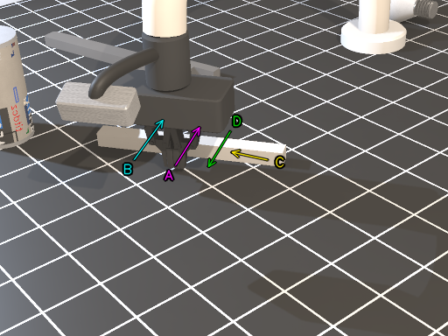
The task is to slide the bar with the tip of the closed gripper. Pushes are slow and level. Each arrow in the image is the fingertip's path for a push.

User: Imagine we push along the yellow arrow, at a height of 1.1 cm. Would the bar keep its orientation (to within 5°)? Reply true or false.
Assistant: true
